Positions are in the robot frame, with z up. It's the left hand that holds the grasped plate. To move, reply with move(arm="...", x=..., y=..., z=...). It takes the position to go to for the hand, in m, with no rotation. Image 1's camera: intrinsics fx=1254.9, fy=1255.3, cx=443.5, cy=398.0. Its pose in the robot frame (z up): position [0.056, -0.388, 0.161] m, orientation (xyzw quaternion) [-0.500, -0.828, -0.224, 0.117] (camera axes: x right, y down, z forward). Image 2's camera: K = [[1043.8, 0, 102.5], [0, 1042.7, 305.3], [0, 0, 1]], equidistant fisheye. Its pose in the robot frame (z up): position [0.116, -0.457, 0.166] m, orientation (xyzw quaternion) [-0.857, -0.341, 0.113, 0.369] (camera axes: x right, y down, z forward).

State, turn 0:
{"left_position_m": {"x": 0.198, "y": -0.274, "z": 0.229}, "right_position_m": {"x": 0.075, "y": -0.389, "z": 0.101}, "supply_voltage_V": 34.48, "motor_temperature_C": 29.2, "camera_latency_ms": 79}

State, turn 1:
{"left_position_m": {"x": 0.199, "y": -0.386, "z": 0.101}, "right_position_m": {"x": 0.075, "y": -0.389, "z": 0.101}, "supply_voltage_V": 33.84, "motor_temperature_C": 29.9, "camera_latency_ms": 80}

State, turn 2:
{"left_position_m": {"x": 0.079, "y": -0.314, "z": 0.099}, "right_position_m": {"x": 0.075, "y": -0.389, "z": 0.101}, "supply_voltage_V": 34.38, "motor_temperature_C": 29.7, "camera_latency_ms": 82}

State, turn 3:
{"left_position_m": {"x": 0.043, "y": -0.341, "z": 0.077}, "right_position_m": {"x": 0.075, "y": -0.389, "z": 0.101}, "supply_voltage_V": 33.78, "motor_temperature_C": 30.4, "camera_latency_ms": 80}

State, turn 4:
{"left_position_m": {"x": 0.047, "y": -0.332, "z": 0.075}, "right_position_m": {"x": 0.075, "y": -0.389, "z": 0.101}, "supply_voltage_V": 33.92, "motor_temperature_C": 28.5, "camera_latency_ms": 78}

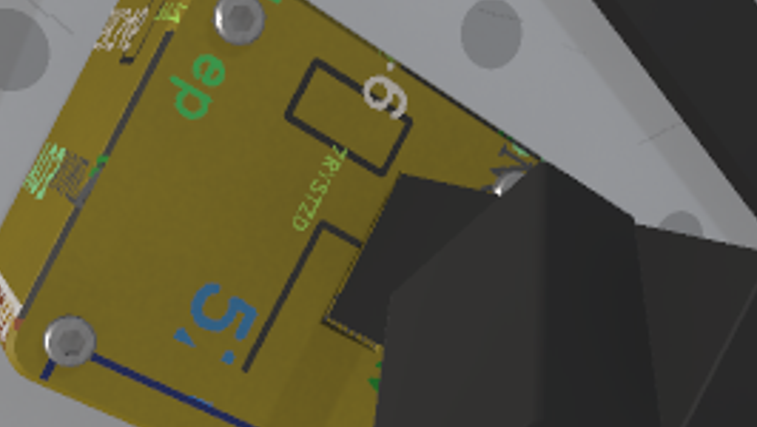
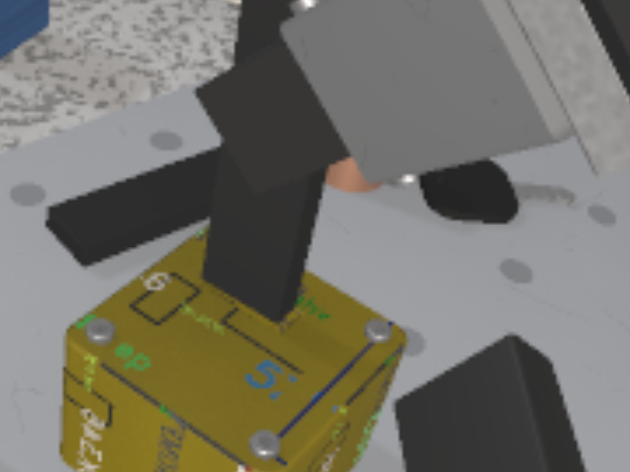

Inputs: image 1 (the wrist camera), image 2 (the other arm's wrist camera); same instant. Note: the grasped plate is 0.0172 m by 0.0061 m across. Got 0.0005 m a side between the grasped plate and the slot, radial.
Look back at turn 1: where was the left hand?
{"x": 0.199, "y": -0.386, "z": 0.101}
